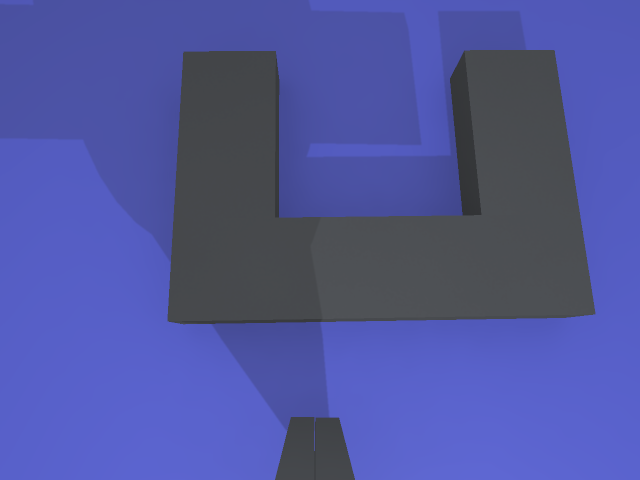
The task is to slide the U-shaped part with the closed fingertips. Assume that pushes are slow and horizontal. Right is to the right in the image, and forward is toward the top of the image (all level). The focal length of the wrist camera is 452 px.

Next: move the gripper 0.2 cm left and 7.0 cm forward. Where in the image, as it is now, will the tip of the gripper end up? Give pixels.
(307, 170)

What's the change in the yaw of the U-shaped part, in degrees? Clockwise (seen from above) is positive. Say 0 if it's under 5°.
28

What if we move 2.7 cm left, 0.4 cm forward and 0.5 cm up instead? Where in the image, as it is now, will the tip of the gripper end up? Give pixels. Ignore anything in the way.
(199, 425)

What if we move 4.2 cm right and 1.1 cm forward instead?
(480, 391)

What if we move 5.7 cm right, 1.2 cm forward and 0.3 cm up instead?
(546, 387)

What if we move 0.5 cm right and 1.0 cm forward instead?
(333, 396)
